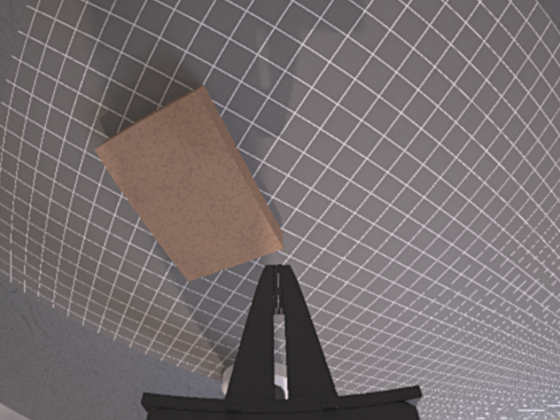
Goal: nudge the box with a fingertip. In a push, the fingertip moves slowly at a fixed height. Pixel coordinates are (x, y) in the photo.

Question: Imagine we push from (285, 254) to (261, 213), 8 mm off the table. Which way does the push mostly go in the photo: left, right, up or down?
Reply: up

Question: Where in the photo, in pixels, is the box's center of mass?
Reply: (192, 194)

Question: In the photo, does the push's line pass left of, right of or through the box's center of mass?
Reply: Right of it

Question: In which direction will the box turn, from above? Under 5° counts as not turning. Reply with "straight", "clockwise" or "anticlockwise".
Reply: anticlockwise
